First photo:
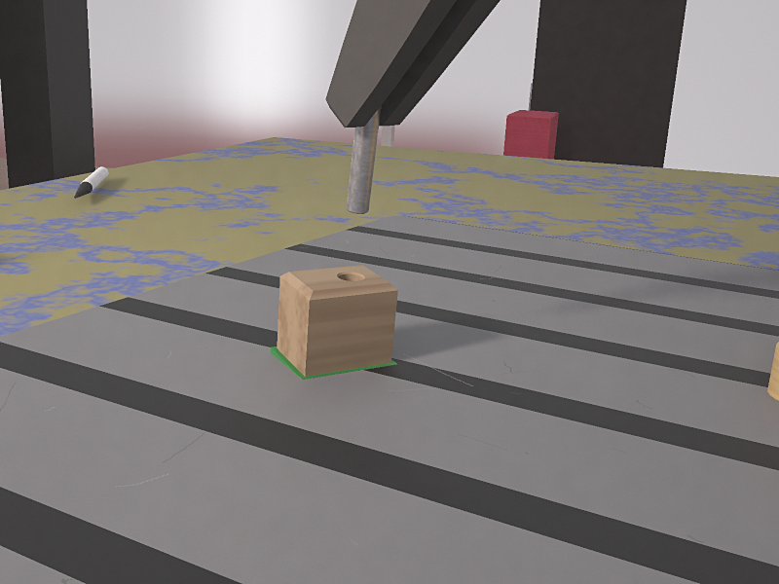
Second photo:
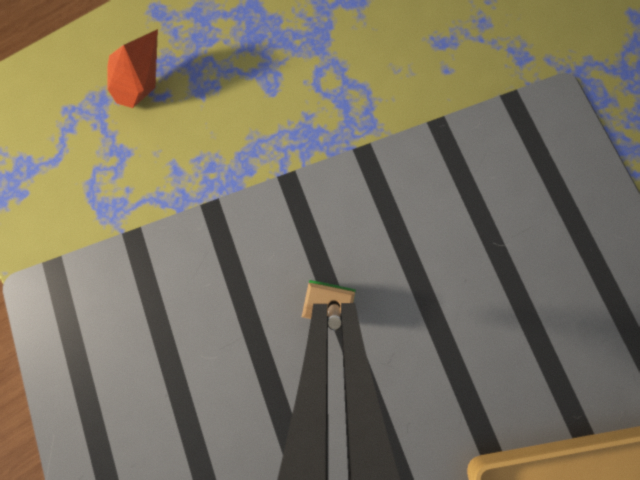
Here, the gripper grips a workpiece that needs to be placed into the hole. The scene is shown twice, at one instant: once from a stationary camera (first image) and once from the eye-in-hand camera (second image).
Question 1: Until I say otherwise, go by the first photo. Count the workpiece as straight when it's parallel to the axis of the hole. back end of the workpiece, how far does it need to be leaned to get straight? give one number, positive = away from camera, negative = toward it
+2°

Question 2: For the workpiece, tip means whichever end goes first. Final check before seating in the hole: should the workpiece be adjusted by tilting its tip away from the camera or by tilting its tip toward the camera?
It should be adjusted by tilting its tip 2° toward the camera.

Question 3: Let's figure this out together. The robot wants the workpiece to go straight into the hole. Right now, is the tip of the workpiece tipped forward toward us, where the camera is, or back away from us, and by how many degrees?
Back away from us, 2 degrees.

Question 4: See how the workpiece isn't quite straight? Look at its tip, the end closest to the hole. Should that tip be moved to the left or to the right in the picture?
Right
